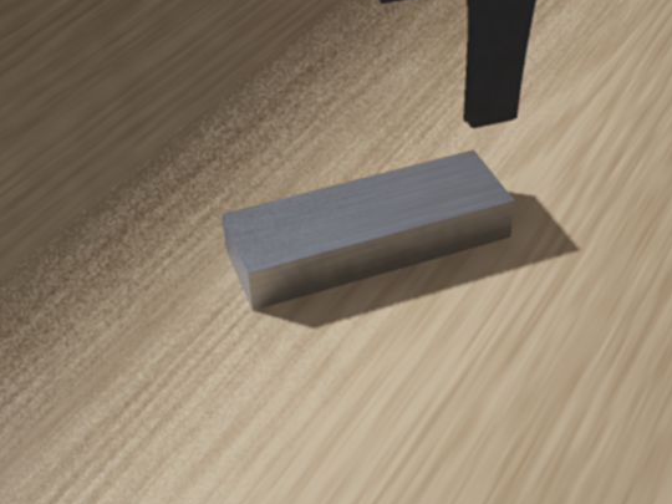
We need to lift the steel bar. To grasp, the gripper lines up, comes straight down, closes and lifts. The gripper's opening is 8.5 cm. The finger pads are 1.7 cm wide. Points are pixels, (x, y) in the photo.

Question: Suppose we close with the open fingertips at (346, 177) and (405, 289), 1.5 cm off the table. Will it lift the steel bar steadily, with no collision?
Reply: Yes.
